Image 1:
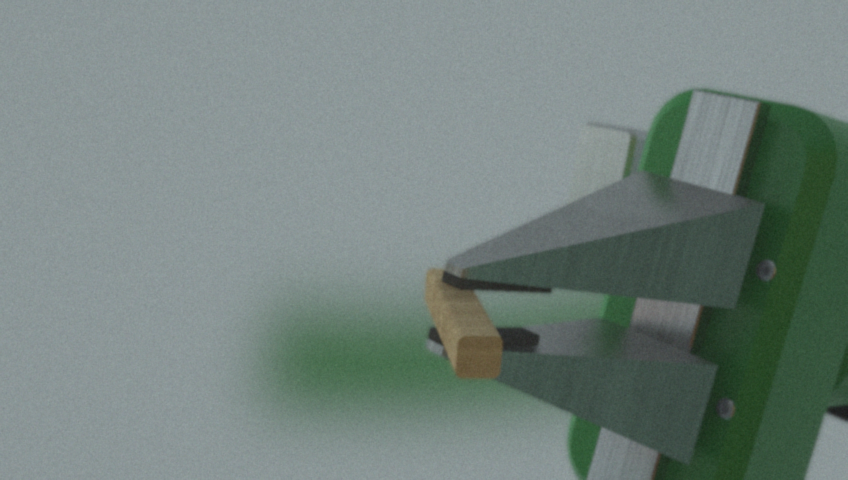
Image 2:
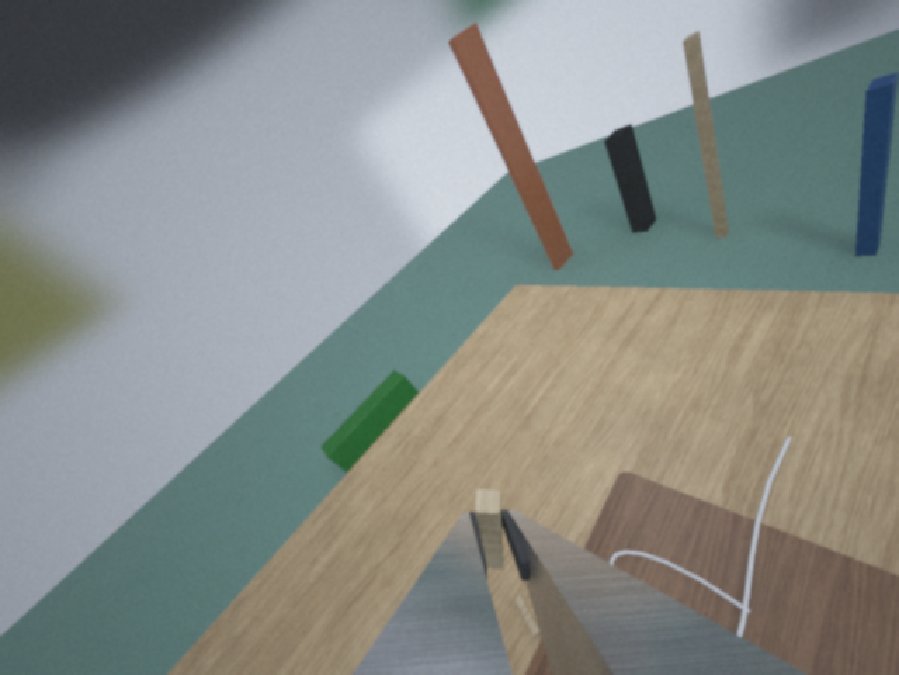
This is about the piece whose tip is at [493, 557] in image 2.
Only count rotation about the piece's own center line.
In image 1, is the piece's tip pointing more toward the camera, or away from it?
toward
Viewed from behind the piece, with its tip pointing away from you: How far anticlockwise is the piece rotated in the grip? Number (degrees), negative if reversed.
-11
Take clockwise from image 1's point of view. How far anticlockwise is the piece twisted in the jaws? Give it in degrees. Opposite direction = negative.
11
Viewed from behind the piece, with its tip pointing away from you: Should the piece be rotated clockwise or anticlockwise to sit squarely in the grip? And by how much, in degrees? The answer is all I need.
11° anticlockwise
